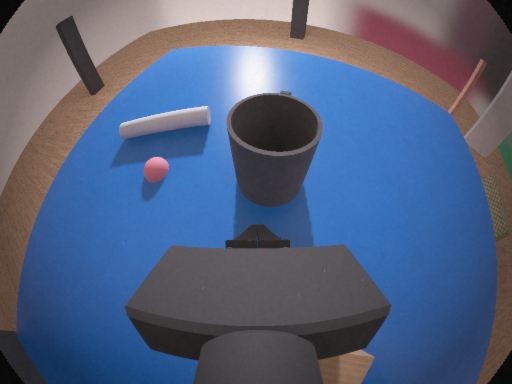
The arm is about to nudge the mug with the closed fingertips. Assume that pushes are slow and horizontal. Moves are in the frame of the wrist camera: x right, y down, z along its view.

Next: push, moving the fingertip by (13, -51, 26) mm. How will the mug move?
It slides along with almost no turn.
